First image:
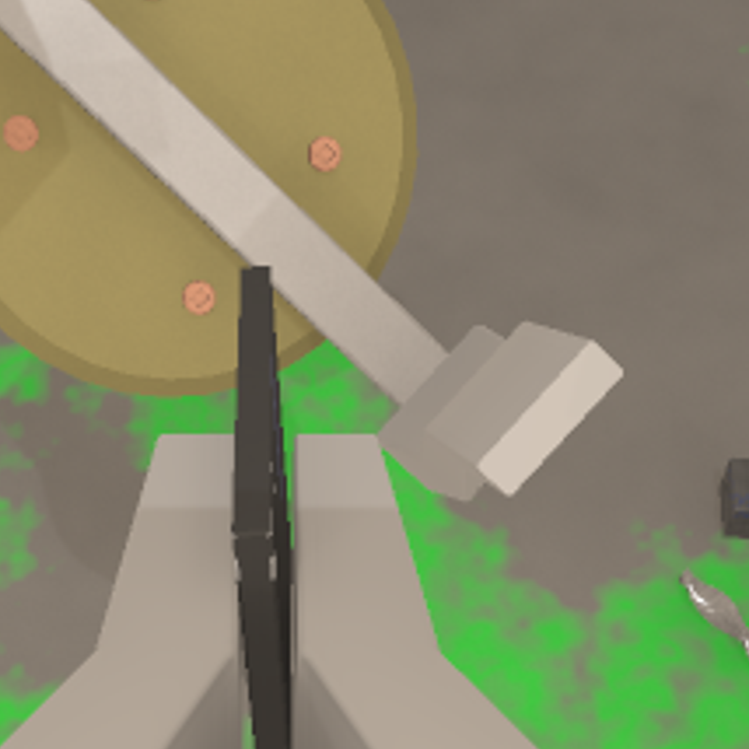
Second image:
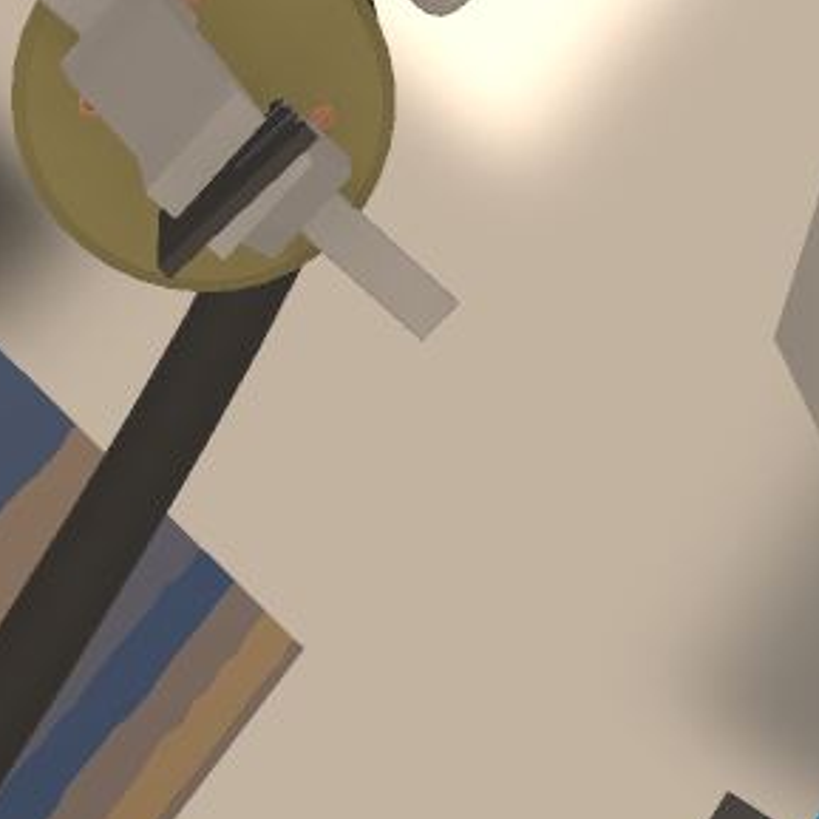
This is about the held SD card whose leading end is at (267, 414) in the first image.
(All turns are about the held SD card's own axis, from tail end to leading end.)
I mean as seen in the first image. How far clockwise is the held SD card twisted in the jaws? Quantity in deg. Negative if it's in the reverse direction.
-4
